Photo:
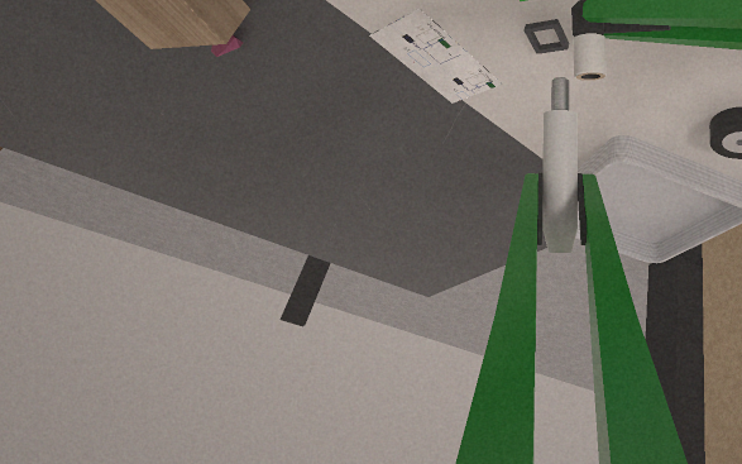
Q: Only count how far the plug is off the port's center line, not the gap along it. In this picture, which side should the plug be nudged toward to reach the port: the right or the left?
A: It should be nudged toward the right.
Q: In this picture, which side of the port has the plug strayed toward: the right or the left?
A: It has strayed toward the left.
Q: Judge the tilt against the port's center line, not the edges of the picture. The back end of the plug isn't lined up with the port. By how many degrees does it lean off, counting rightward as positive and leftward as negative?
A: -2°
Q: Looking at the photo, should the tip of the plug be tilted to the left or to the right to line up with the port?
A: To the left.
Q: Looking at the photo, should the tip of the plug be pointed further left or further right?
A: It should be pointed further left.
